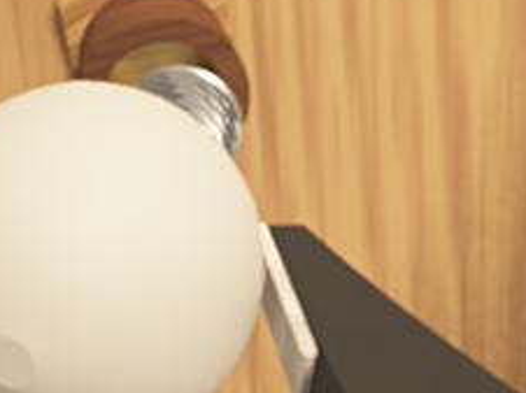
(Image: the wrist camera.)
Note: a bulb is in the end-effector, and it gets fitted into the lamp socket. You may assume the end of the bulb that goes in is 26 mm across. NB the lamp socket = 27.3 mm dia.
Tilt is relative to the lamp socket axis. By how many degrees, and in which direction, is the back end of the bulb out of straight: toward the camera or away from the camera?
9°, toward the camera

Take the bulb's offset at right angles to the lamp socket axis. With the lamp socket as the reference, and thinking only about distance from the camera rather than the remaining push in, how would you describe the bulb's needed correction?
Closer to the camera

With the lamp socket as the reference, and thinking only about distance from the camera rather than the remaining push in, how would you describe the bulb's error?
Further from the camera than the target

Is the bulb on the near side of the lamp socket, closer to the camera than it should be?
No

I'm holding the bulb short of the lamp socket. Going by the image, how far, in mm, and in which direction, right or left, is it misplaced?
3 mm, right

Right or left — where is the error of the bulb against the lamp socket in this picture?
Right

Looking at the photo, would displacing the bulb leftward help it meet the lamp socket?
Yes

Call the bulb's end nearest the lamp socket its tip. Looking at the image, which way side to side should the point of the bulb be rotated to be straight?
Left

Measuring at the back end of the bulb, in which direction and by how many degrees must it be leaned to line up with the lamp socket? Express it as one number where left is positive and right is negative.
-20°
